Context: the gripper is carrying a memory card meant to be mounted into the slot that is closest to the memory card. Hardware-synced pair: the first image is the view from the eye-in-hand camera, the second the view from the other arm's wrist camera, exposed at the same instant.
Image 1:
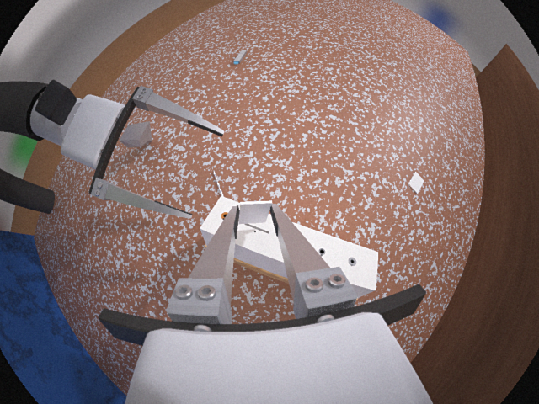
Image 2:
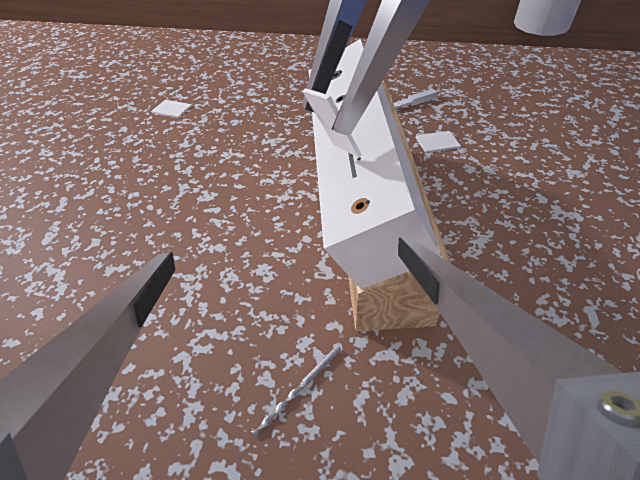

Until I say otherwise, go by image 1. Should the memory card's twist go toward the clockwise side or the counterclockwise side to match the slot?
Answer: clockwise

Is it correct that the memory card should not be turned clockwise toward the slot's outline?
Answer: No

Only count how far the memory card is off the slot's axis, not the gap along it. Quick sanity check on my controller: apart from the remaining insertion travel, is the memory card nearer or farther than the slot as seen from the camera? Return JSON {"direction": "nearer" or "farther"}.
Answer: {"direction": "nearer"}

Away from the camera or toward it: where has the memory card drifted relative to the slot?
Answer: Toward it

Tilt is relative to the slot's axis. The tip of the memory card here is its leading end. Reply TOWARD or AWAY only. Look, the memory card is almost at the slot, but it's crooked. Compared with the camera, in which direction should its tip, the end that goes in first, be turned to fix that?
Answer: TOWARD

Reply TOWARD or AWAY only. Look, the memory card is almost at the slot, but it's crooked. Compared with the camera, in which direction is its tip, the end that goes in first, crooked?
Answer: AWAY

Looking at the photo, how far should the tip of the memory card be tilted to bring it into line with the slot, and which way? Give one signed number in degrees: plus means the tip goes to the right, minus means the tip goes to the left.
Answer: 4°

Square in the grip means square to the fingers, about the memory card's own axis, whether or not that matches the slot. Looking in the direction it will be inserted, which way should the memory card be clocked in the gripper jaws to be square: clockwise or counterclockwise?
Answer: Clockwise

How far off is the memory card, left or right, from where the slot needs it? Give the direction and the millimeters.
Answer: 4.8 mm left
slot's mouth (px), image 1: [256, 228]
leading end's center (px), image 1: [252, 222]
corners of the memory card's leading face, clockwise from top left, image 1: [238, 222], [265, 220], [265, 222], [238, 224]
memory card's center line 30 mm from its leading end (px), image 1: [256, 203]
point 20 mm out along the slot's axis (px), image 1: [258, 216]
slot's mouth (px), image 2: [352, 162]
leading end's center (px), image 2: [347, 150]
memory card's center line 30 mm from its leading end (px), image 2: [317, 97]
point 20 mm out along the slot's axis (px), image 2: [333, 133]
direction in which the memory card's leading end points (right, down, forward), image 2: [0.47, 0.63, 0.62]
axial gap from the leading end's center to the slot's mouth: 10.8 mm
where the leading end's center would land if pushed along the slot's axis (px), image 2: [357, 165]
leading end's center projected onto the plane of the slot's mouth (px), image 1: [251, 228]
